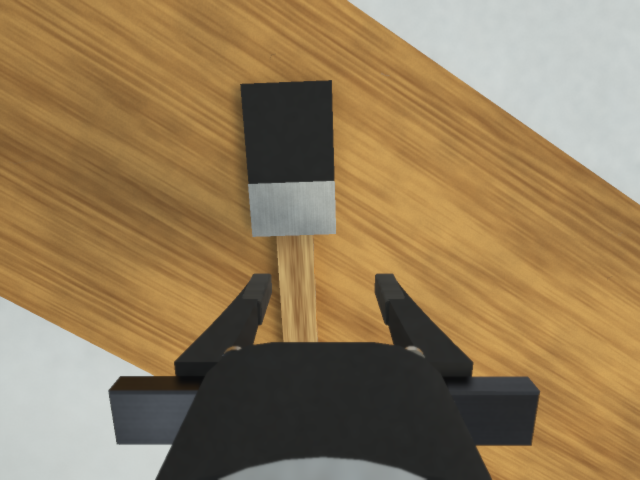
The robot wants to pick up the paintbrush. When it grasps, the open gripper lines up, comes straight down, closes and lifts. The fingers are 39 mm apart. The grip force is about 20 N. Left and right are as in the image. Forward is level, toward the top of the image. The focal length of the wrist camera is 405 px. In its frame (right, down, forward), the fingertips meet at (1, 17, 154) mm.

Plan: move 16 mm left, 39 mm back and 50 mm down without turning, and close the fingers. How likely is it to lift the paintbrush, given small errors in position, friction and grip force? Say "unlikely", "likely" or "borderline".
borderline

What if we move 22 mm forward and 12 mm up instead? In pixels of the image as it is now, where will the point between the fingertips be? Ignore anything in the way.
(323, 236)

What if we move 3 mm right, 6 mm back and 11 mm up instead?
(331, 309)

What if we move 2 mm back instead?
(323, 288)

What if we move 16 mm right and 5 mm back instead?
(364, 296)

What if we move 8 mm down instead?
(323, 276)

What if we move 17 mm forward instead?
(323, 240)

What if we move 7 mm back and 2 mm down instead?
(323, 298)

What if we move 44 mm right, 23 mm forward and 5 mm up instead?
(446, 228)
